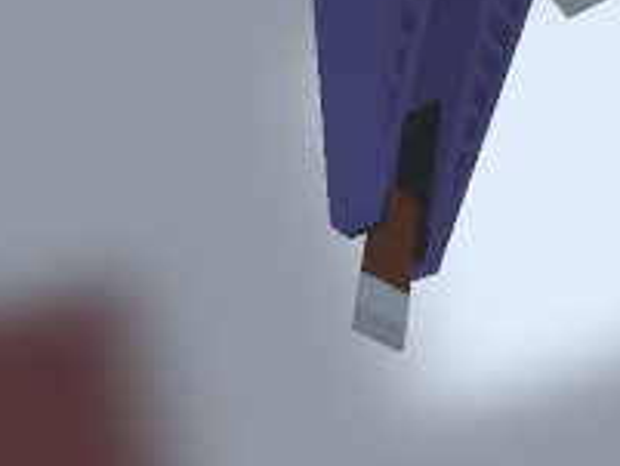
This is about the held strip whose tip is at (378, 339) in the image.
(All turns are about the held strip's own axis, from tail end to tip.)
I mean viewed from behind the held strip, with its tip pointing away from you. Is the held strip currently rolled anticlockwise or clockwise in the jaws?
Clockwise
